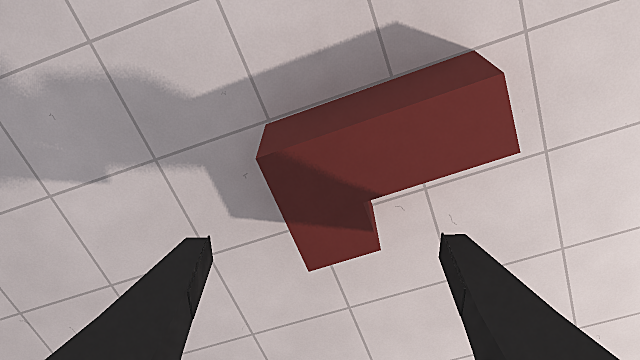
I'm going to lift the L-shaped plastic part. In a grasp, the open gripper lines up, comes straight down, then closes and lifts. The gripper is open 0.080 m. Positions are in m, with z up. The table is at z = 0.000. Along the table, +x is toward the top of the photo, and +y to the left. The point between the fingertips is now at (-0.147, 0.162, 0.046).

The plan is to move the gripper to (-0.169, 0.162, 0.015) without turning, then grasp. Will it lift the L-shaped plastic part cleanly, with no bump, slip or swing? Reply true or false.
false
